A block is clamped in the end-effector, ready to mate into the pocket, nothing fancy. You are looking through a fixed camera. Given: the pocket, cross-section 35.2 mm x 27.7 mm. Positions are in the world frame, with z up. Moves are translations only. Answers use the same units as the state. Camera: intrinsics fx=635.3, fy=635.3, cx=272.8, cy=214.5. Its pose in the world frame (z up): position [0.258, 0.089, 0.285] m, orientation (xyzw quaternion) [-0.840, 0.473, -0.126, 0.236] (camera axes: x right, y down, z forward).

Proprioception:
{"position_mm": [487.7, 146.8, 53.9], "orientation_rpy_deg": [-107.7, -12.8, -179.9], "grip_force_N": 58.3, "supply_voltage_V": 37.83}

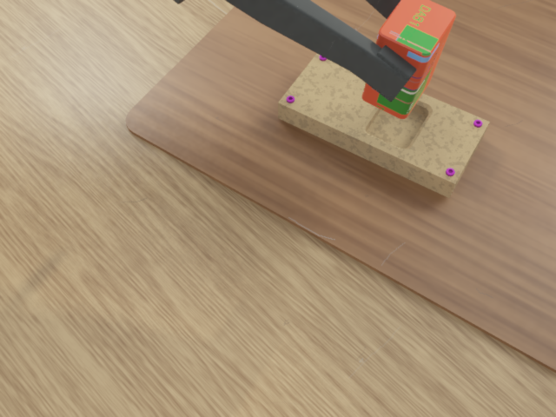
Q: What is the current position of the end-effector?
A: [487.7, 146.8, 53.9]

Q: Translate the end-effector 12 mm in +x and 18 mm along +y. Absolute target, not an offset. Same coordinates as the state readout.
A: [499.7, 164.8, 53.9]

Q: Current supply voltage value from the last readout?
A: 37.83 V
